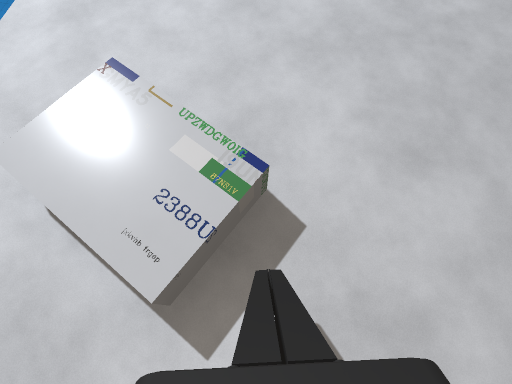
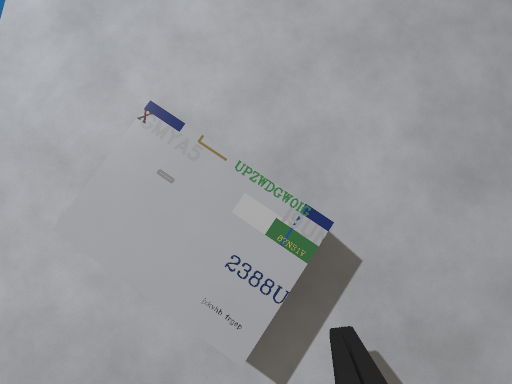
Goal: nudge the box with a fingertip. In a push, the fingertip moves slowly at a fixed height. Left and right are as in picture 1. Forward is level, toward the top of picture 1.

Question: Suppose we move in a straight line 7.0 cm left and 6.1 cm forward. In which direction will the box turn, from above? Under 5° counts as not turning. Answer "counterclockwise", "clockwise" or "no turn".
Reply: no turn

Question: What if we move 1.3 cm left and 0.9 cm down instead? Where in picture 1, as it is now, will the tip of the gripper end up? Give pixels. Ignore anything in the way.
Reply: (247, 274)

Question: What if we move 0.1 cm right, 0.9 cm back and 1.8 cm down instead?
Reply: (267, 290)
